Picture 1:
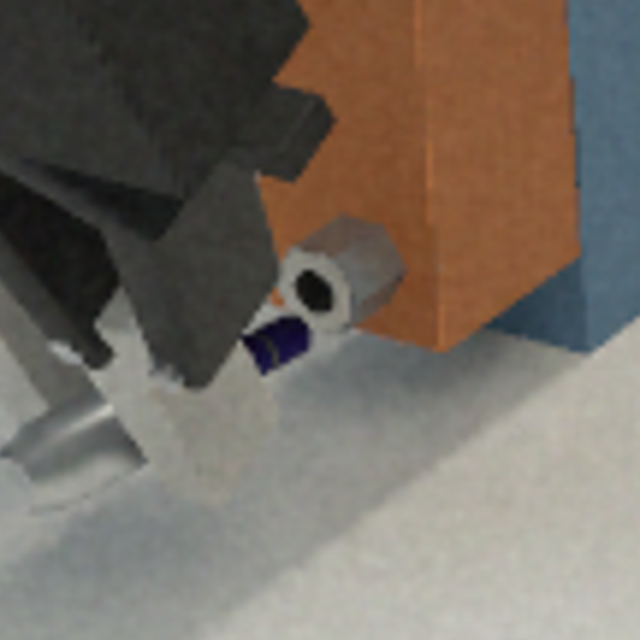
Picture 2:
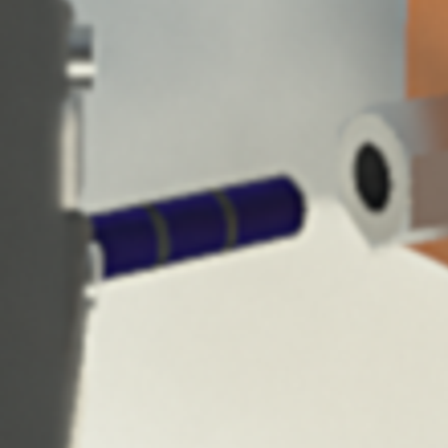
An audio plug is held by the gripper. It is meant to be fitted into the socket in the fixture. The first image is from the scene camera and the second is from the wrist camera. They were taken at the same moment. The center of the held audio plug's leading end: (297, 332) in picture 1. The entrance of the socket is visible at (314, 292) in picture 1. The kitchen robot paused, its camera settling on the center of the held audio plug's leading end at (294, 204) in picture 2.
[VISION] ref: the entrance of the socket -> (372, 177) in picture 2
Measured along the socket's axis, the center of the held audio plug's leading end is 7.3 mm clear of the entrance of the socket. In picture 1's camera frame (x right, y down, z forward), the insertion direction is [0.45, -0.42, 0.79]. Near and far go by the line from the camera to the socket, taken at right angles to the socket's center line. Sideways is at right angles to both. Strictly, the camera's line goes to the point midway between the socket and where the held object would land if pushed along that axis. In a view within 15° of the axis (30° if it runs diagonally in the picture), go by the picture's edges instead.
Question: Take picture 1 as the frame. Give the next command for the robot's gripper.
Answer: Tilt the audio plug's back end 4° toward the bottom of the picture and 5° further from the camera, pivoting on its tip. Move the audio plug 3.3 mm toward the top of the picture. Then slide it straight in.
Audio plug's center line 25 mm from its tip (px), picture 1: (186, 391)
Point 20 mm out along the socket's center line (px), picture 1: (227, 351)
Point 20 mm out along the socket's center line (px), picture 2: (188, 205)
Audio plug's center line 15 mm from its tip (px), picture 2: (163, 232)
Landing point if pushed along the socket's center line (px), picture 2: (358, 194)
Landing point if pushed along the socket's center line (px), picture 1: (329, 310)

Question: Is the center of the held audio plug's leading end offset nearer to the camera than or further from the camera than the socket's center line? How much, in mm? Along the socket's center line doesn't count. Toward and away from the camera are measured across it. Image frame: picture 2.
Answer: Further, 3.0 mm
